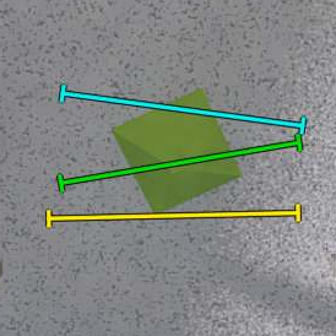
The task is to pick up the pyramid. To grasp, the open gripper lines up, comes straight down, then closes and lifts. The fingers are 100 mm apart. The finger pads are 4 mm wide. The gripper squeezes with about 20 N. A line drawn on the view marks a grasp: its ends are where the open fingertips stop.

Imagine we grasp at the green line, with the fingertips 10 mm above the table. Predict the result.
It slips out of the fingers as they lift.
